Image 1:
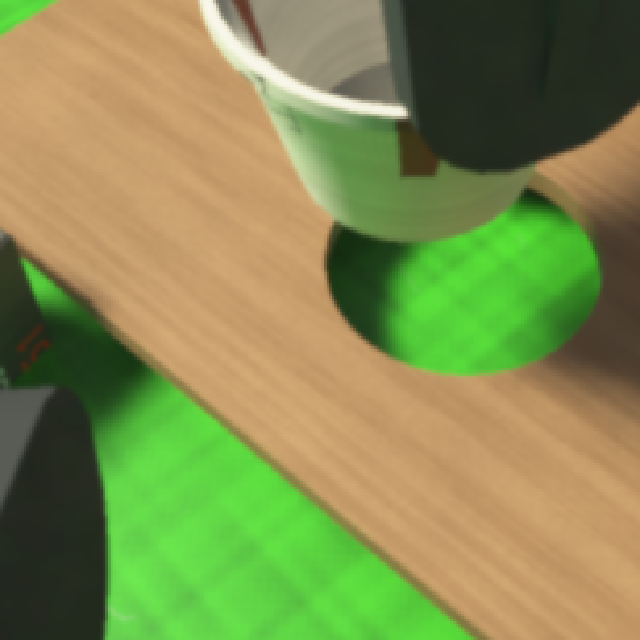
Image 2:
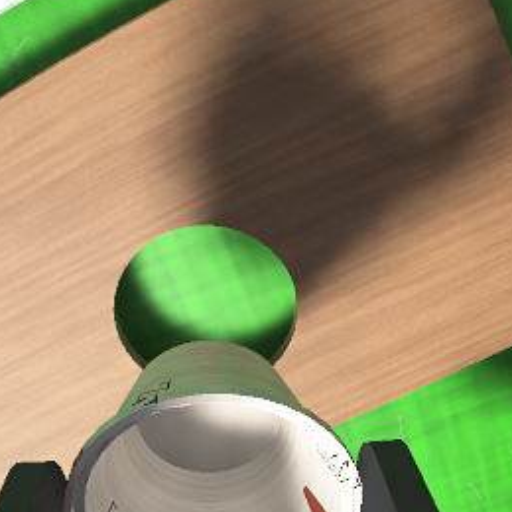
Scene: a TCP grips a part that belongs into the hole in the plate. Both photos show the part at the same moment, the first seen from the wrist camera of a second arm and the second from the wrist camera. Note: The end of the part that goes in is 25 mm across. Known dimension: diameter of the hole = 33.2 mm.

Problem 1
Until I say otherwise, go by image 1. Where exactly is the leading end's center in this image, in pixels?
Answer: (415, 146)
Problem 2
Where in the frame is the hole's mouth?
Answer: (463, 256)
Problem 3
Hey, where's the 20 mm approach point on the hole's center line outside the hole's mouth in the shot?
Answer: (467, 142)
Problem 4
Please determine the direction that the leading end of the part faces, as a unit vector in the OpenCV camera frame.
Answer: [0.01, 0.62, 0.78]
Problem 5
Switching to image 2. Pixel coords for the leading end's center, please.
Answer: (208, 410)
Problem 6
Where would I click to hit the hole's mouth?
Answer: (205, 313)
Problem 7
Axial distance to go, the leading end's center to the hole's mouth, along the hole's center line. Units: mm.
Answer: 23 mm
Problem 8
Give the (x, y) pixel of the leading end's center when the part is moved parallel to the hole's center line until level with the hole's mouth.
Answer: (209, 344)
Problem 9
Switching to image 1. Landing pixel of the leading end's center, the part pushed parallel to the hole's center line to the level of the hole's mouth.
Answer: (416, 276)
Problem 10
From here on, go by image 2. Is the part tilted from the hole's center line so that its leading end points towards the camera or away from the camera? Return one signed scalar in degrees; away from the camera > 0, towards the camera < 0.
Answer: -1
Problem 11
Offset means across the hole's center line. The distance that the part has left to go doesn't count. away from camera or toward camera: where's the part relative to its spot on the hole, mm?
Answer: away from camera, 6 mm
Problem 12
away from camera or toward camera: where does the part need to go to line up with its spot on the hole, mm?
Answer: toward camera, 6 mm
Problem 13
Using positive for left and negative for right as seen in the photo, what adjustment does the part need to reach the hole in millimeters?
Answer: +1 mm
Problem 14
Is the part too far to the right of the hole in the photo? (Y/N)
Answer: Y
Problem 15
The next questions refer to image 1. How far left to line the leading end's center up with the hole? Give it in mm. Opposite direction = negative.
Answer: -6
